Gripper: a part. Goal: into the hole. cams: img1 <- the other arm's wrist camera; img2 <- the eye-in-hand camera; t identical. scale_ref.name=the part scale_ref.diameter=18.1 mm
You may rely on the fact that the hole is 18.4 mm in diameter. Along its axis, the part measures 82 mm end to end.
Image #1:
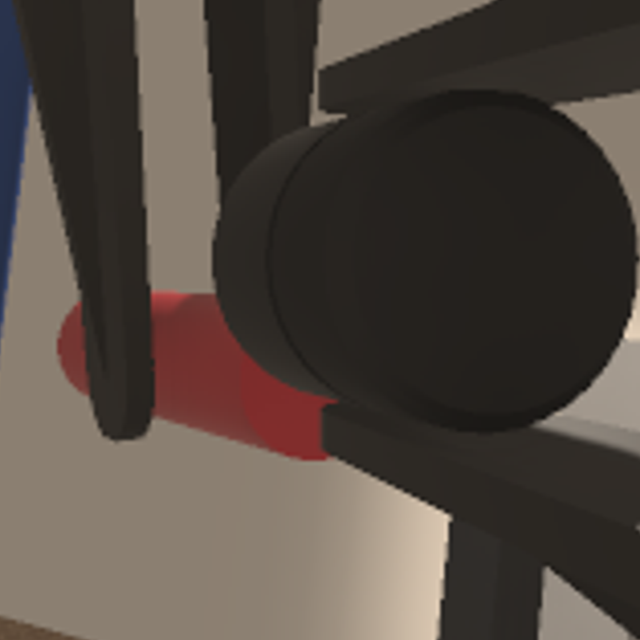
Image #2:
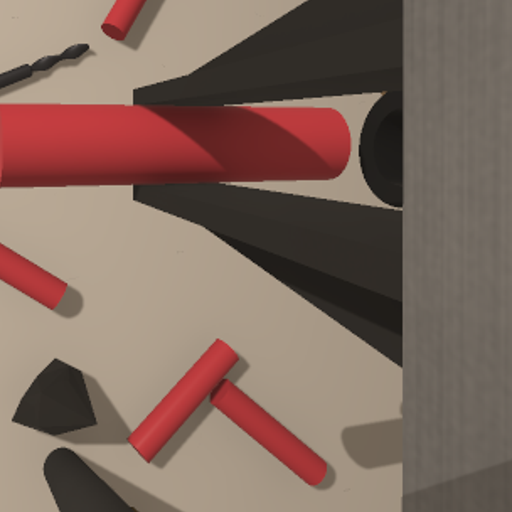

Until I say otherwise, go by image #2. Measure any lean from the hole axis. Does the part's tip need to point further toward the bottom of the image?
Yes
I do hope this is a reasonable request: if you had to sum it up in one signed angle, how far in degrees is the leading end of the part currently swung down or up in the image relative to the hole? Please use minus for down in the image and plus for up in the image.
+4.2°
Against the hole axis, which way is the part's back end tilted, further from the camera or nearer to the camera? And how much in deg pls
0.0 degrees
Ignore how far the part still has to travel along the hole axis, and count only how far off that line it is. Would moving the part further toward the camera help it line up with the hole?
Yes
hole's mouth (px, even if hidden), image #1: (343, 259)
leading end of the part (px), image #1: (315, 379)
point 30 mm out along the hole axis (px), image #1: (257, 259)
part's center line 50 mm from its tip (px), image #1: (174, 355)
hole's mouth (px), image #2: (401, 146)
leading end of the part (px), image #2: (326, 143)
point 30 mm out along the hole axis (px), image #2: (291, 137)
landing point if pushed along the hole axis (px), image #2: (362, 146)
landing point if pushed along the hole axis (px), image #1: (349, 386)
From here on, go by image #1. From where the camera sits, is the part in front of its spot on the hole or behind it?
behind
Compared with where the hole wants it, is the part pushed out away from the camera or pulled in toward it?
Pushed out
